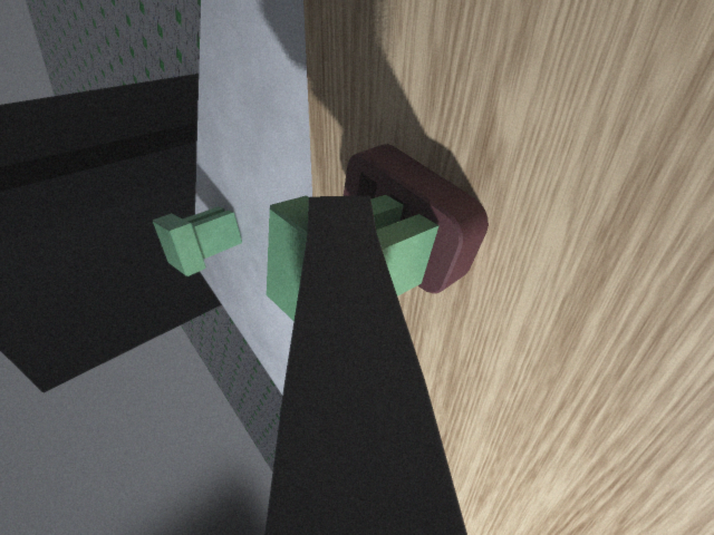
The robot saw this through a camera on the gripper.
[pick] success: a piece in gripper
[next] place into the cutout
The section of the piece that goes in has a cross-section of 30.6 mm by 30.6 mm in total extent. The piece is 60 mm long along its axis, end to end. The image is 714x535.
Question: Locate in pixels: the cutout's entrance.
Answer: x=377, y=215

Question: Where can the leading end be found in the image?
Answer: x=405, y=238

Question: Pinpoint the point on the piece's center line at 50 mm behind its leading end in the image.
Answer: x=320, y=273

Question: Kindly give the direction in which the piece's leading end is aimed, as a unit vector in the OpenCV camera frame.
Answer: [0.72, -0.31, 0.63]

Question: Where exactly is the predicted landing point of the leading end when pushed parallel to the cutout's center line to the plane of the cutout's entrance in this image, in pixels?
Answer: x=408, y=237

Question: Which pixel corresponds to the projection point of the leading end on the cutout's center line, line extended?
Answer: x=375, y=216

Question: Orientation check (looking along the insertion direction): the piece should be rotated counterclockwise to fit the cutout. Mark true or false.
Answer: False

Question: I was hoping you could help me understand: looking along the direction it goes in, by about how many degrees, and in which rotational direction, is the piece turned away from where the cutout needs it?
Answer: 6° counterclockwise

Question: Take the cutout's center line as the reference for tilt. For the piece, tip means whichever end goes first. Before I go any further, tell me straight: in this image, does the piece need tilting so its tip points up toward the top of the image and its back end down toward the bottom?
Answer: Yes

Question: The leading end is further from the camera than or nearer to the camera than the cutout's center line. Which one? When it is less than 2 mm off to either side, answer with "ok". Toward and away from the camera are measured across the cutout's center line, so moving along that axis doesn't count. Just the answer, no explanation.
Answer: nearer

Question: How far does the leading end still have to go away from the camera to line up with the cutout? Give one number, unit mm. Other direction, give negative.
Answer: +12.4

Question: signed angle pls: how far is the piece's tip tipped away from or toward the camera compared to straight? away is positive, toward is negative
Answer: +5°

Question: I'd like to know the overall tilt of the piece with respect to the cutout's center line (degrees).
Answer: 7°
